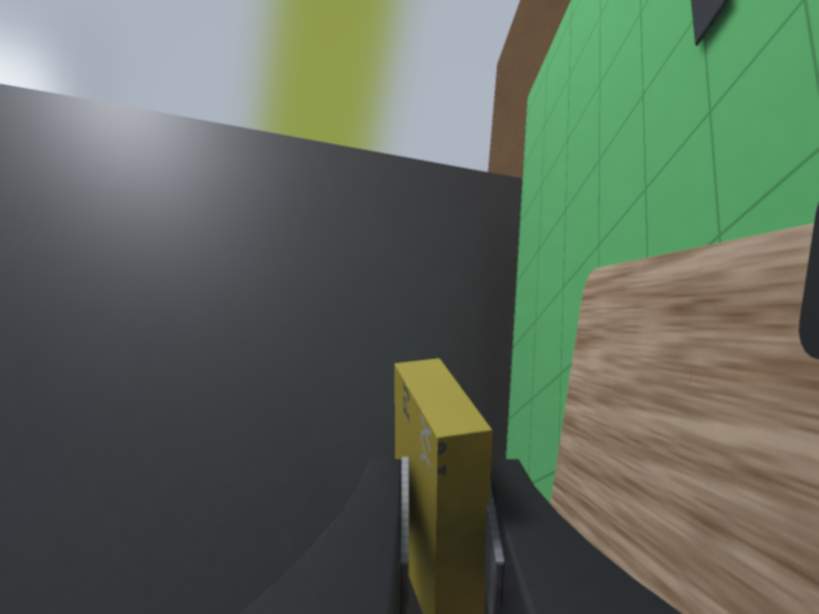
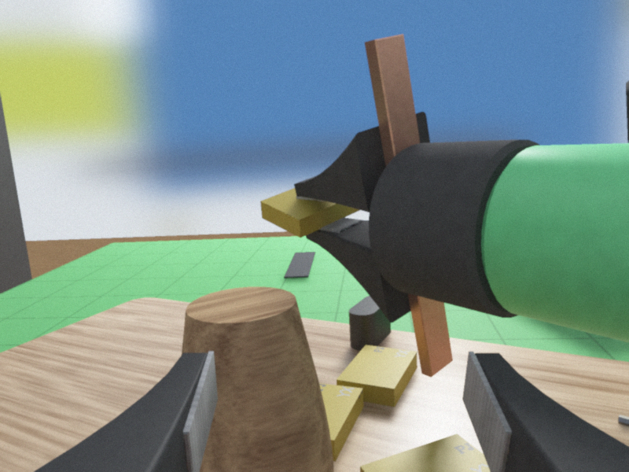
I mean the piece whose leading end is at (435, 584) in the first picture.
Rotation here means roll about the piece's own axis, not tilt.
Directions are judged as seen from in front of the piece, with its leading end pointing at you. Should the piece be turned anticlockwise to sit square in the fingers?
Yes
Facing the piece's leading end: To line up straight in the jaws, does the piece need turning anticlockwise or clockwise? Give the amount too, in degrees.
Anticlockwise, 15 degrees
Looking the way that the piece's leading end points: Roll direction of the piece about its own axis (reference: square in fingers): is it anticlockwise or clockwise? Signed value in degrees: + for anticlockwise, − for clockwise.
15
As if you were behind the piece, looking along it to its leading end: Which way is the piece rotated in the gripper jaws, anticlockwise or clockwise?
Anticlockwise
